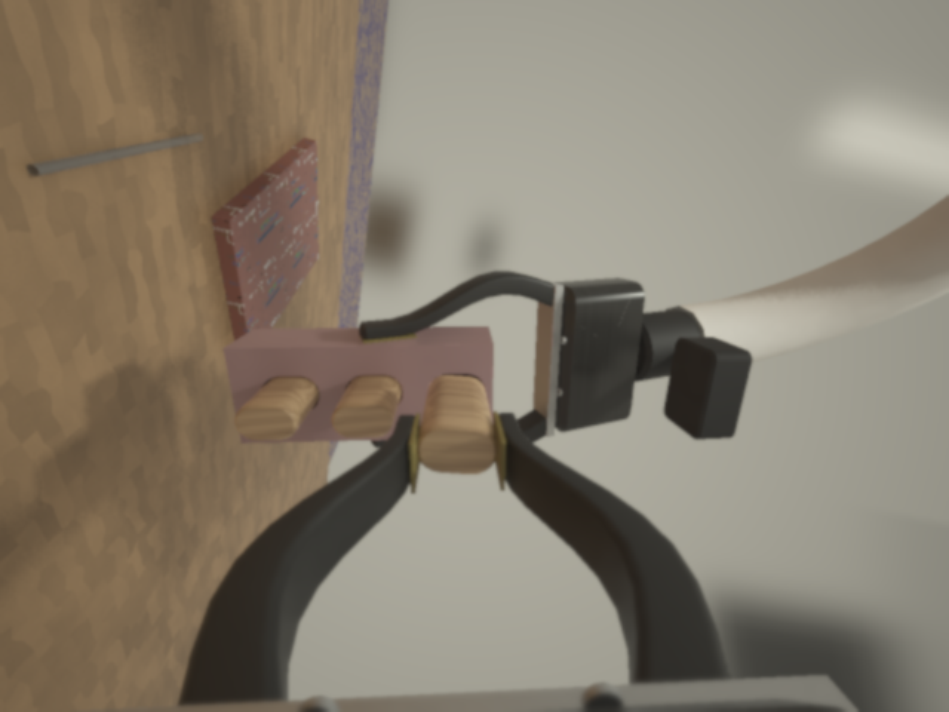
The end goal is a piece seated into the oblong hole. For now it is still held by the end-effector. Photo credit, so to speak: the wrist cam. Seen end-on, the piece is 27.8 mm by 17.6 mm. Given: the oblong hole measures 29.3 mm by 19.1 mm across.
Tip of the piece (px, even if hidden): [456, 392]
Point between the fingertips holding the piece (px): [457, 433]
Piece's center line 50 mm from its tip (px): [457, 433]
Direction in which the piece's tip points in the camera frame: [-0.04, -0.22, 0.97]
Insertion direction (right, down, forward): [-0.04, -0.32, 0.95]
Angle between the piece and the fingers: 0°
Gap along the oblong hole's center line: 20 mm
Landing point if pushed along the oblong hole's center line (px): [456, 377]
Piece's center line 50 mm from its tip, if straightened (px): [456, 446]
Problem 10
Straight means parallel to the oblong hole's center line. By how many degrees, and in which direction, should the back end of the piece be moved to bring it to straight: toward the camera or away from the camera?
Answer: 6°, away from the camera
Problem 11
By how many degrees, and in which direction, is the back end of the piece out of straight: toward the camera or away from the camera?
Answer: 6°, toward the camera
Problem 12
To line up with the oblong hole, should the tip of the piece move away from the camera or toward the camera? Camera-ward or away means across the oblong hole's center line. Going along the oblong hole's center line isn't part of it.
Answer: Away
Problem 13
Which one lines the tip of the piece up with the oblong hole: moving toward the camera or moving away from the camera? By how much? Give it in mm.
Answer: Away, 8 mm
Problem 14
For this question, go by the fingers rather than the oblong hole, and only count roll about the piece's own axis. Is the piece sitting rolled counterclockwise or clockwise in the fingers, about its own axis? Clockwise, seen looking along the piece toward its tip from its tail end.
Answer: Clockwise
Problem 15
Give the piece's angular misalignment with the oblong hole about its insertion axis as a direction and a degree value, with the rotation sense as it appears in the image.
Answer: clockwise 6 deg
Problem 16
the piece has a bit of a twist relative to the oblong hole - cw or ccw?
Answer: cw
